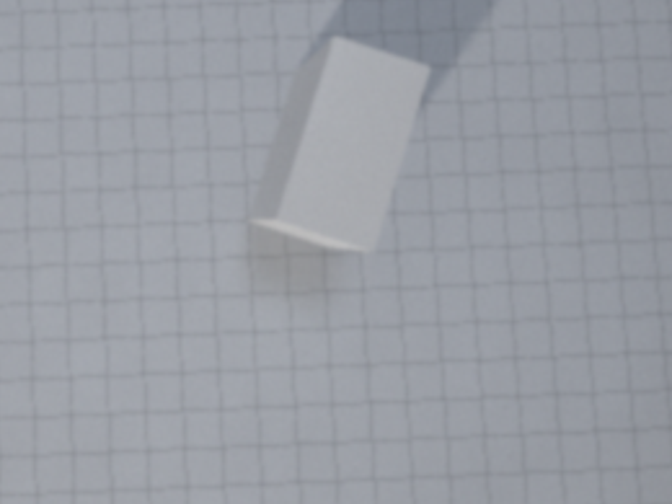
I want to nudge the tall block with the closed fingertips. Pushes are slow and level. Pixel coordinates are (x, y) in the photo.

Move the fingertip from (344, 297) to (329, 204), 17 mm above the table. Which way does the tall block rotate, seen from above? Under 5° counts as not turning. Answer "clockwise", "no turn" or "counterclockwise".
no turn
